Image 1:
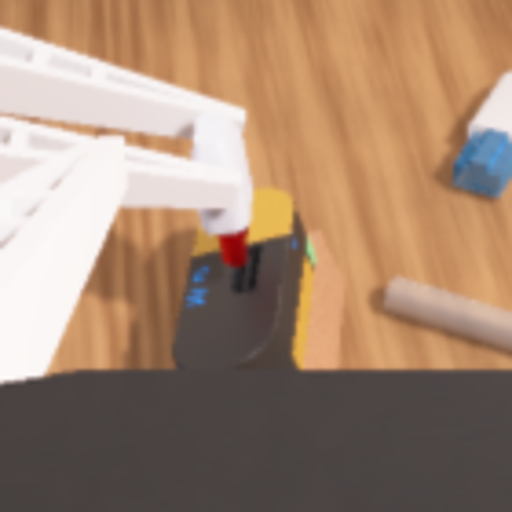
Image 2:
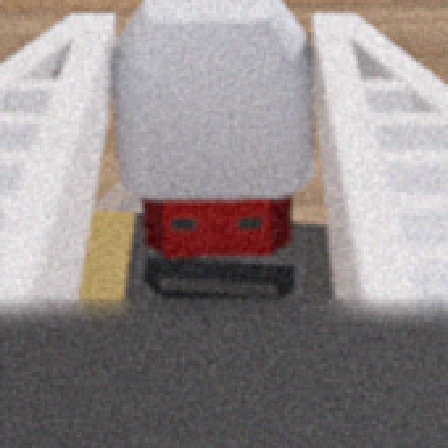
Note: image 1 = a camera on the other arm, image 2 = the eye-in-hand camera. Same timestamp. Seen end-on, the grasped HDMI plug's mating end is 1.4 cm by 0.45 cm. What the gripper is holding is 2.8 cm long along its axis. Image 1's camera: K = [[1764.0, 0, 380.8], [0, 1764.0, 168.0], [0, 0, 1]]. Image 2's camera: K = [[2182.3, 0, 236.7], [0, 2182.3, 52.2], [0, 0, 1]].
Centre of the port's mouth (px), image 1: (245,269)
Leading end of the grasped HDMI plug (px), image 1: (236,247)
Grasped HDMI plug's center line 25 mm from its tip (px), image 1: (213,139)
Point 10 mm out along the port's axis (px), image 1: (228,230)
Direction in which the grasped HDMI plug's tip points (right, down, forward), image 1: [0.13, 0.84, 0.53]
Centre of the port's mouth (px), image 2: (218,281)
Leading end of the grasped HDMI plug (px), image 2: (218,243)
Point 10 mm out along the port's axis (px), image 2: (217,215)
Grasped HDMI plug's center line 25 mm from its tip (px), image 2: (211,26)
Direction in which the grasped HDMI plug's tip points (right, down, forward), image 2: [0.02, 0.81, 0.58]
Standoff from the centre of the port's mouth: 5.8 mm
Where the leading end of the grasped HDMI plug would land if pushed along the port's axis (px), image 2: (218,281)
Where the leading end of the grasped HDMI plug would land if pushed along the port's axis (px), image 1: (246,269)
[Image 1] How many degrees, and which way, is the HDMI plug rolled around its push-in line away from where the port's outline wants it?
4° counterclockwise.
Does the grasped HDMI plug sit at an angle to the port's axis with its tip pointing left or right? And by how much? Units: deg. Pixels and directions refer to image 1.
Left, 10 deg
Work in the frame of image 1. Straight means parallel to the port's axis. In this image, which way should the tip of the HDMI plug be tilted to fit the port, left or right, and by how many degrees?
Right, 10 degrees
